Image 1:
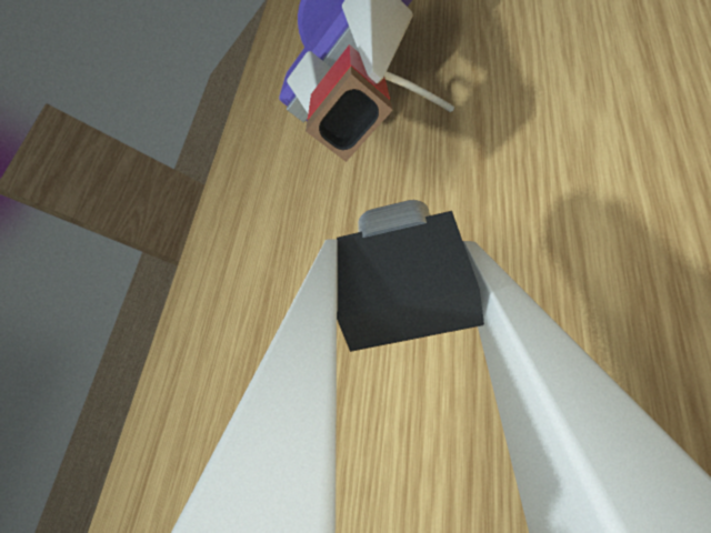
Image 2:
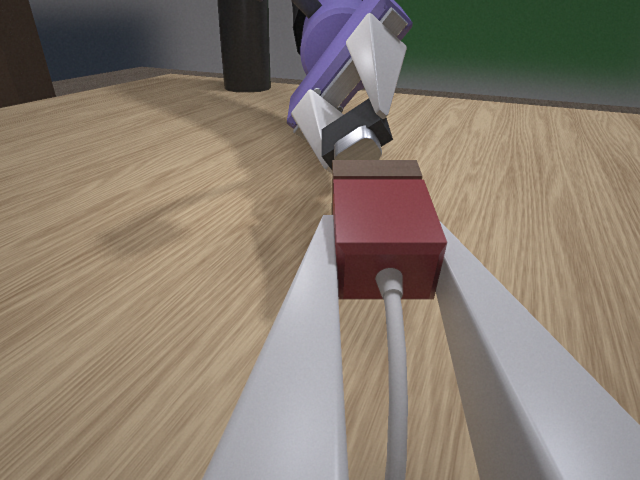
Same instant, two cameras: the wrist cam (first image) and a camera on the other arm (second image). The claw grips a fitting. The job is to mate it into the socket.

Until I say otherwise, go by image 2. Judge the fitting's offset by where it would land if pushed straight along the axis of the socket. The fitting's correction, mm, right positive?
3.3 mm
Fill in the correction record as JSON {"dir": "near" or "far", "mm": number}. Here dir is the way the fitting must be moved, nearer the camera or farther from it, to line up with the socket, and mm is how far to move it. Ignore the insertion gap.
{"dir": "near", "mm": 15.5}
